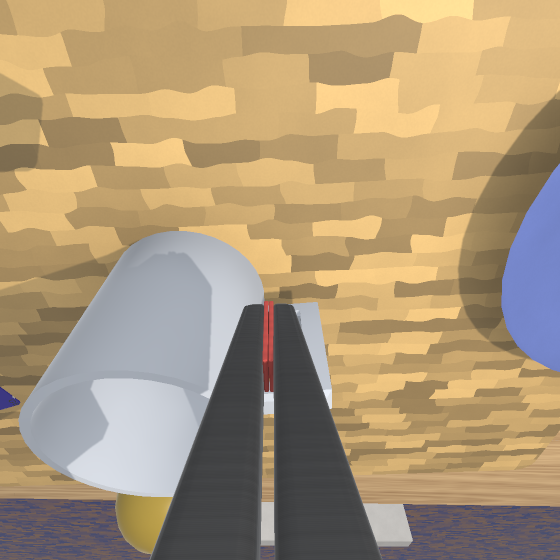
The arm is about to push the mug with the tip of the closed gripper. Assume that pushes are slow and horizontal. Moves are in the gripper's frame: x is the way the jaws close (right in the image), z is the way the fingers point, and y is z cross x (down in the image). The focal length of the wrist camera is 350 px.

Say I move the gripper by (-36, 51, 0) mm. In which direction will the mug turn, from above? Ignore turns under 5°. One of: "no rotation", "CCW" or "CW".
no rotation
